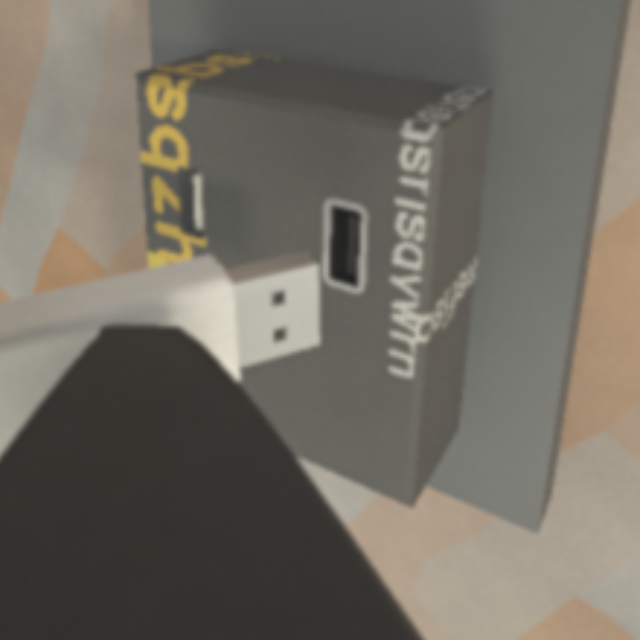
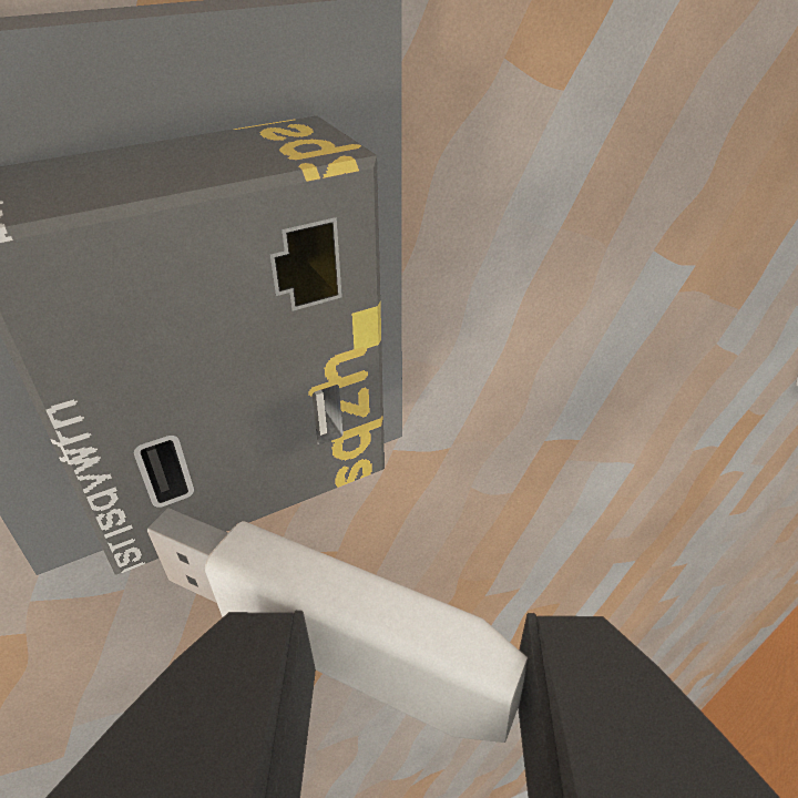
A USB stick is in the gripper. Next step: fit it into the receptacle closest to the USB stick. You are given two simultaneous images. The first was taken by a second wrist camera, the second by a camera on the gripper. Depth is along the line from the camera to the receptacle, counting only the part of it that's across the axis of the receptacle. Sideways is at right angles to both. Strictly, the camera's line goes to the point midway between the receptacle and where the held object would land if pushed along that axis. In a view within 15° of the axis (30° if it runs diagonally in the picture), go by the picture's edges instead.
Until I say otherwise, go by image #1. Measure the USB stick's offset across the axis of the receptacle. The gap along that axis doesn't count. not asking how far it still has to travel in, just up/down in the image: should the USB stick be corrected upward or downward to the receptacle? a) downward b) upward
b
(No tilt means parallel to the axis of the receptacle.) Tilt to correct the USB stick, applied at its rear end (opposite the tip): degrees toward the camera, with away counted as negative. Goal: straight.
25°
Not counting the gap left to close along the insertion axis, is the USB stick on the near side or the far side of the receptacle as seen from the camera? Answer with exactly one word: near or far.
near
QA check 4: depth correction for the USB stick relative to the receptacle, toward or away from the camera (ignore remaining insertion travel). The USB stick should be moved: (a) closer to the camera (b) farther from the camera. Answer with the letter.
b
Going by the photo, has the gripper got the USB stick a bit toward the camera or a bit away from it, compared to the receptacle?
A bit toward the camera, 2.0 mm.
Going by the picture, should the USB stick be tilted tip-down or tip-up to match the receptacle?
tip-up
